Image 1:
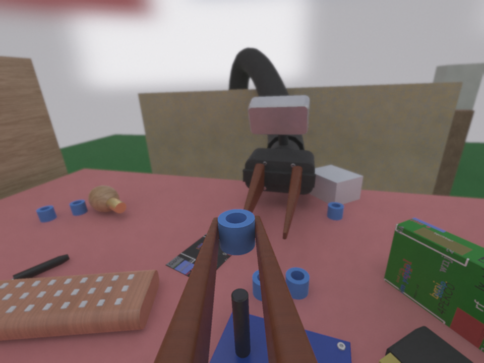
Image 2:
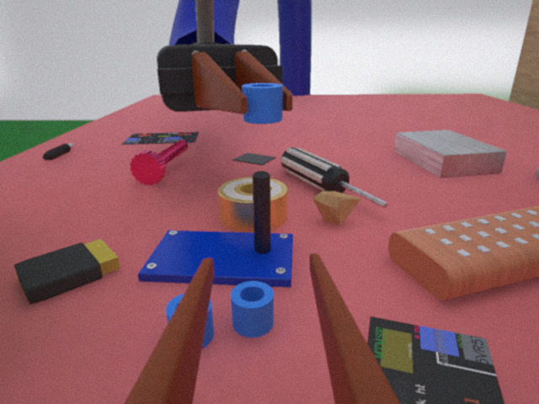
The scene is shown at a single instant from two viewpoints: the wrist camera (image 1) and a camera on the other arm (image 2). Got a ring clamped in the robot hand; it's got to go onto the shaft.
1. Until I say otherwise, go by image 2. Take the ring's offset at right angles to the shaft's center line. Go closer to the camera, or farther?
Farther.

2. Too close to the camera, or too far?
Too close.
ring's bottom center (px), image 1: (237, 244)
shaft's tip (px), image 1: (239, 293)
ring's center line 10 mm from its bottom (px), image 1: (236, 227)
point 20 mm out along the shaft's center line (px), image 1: (238, 263)
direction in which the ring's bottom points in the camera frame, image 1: [0.04, 0.93, 0.37]
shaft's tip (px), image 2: (261, 173)
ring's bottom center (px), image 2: (262, 120)
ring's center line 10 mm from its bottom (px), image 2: (262, 98)
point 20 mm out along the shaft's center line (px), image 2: (260, 134)
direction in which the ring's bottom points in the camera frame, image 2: [0.01, 0.92, 0.40]
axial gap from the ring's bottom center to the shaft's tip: 28.0 mm
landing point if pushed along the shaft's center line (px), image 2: (263, 176)
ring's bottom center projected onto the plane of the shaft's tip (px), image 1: (239, 286)

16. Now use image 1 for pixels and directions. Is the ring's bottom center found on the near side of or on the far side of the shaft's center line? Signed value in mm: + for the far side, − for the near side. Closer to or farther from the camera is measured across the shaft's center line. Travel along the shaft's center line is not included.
5.3
